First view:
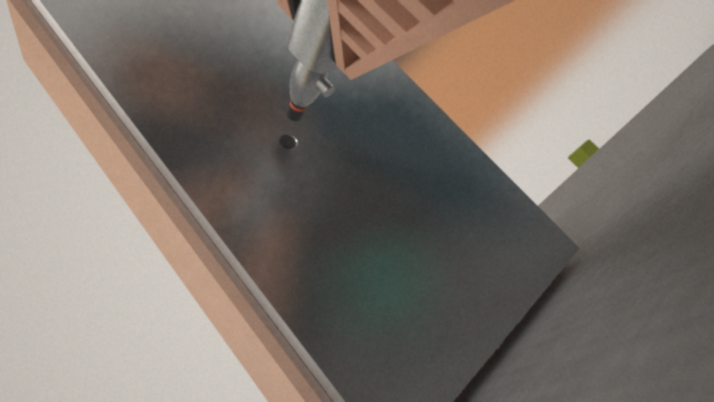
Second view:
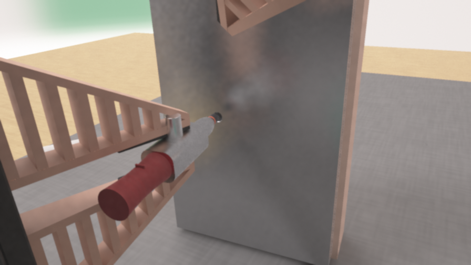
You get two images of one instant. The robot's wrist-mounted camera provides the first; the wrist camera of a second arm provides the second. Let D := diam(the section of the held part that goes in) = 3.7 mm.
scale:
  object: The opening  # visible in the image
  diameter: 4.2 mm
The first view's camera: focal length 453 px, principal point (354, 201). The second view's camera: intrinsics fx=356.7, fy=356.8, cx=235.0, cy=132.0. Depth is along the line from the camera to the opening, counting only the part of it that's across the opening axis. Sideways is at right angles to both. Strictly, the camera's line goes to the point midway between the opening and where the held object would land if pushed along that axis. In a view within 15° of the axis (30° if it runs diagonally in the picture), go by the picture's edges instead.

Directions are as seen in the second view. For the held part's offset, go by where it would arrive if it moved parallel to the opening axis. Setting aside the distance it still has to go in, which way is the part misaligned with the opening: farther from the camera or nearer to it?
Nearer
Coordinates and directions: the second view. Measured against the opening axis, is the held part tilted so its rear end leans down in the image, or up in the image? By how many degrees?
down, 1°
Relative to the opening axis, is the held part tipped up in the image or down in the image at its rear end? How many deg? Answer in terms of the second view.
down, 1°
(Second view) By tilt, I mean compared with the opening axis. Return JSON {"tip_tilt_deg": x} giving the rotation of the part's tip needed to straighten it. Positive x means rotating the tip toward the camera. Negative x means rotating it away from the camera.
{"tip_tilt_deg": 2}
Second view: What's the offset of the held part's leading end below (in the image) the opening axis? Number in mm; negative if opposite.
-0.5
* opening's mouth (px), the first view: (288, 141)
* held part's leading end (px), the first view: (294, 115)
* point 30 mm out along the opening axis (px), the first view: (325, 35)
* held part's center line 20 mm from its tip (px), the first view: (321, 43)
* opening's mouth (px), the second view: (217, 117)
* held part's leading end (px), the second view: (214, 117)
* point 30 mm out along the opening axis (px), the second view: (178, 147)
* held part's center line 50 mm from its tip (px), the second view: (139, 182)
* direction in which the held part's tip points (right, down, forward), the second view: [0.36, -0.39, 0.85]
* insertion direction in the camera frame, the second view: [0.40, -0.38, 0.83]
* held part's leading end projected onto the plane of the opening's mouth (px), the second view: (221, 112)
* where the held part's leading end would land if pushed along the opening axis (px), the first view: (288, 132)
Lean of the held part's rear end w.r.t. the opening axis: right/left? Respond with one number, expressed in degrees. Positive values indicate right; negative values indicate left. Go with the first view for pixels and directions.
1
